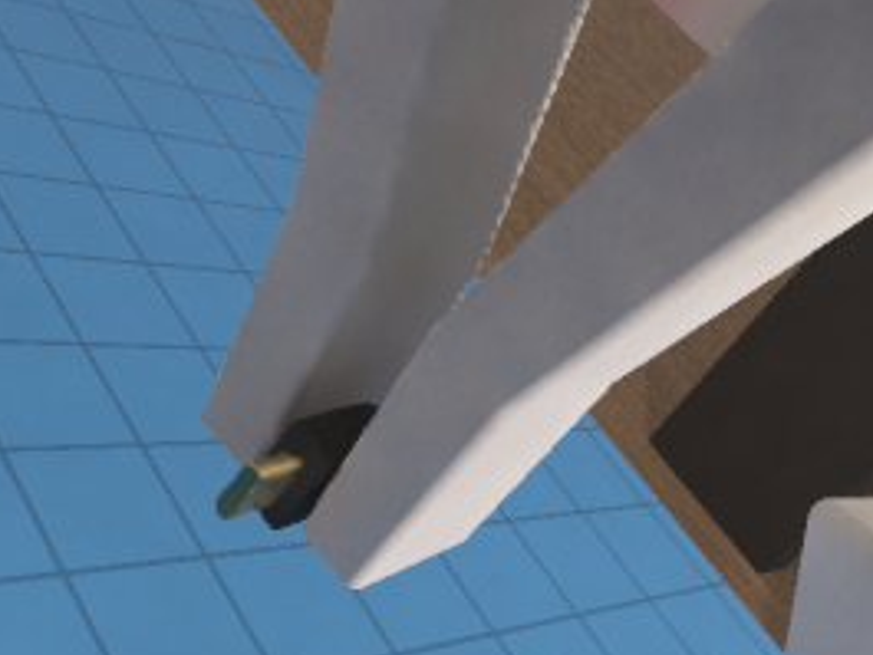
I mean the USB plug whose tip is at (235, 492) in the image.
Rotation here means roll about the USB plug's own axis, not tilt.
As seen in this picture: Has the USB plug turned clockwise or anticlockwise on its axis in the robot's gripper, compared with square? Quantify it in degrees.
Clockwise, 9°
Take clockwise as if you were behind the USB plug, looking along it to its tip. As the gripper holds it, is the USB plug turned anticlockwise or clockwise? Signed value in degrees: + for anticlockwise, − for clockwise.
9
